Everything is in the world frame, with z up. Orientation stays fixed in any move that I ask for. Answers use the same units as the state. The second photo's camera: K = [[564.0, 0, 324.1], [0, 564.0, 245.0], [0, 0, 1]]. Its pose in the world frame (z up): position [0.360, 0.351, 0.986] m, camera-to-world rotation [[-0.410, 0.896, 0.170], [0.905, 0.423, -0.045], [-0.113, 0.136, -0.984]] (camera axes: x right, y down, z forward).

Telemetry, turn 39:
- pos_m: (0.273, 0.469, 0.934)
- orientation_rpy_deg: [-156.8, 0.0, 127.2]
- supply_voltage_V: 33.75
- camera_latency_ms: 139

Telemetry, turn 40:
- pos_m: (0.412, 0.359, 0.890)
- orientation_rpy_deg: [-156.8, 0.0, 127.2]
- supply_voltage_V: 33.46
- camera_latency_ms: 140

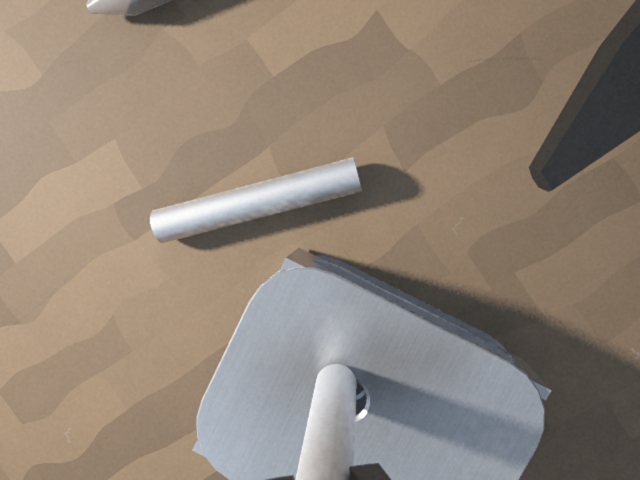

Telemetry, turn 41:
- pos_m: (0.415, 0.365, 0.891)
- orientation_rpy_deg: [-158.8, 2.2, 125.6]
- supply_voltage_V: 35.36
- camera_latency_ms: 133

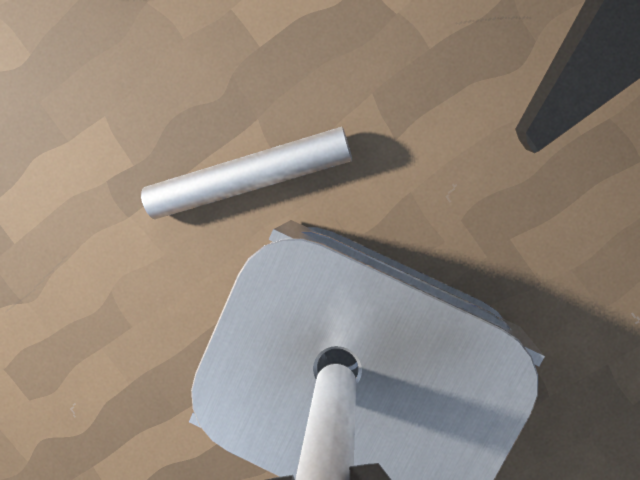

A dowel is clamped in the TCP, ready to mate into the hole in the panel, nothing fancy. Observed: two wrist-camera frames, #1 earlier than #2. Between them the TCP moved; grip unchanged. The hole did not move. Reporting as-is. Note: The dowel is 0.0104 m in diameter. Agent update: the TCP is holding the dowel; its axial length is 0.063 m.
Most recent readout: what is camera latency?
133 ms
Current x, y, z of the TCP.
(0.415, 0.365, 0.891)
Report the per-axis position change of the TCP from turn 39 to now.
(0.142, -0.104, -0.043)
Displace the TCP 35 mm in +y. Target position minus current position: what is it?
(0.000, 0.035, 0.000)
